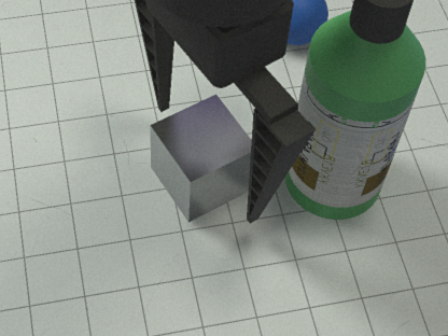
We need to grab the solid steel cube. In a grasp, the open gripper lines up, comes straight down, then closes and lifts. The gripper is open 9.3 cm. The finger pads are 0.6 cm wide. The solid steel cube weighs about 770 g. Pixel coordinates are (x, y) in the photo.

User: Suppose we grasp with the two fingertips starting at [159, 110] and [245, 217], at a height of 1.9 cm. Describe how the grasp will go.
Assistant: It's held firmly, and lifts cleanly.
